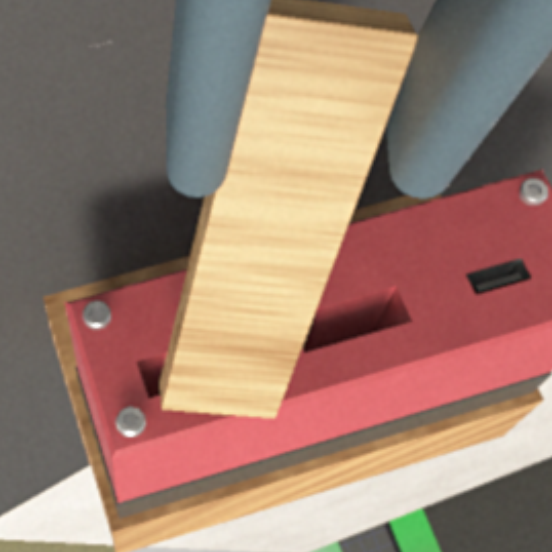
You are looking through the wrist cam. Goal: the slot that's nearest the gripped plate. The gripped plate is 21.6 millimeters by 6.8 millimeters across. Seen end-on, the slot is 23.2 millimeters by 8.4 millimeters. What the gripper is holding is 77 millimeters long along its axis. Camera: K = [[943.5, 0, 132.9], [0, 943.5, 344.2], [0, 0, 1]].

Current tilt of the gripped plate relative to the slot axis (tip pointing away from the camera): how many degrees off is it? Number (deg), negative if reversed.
-24.8
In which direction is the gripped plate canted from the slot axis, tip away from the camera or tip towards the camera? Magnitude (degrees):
24.8° towards
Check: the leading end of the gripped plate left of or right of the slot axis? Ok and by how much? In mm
4.6 mm right
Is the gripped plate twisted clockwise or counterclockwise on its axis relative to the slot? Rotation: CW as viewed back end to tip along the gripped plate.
Clockwise
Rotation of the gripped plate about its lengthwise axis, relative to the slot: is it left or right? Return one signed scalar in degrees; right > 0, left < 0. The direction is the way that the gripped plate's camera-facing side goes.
-16.7
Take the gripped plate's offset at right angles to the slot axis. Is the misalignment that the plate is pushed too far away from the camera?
No
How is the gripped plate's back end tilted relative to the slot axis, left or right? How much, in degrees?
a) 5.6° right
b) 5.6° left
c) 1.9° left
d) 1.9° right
a
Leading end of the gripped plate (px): (216, 401)
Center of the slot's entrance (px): (198, 363)
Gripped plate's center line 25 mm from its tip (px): (247, 302)
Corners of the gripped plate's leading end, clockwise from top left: (159, 383), (269, 392), (274, 418), (161, 409)
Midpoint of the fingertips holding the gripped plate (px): (306, 139)
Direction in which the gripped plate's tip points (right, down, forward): [-0.15, 0.72, 0.68]
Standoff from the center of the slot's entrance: 5.2 mm
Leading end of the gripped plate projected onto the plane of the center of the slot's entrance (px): (215, 410)
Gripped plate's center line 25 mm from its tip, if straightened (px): (226, 349)
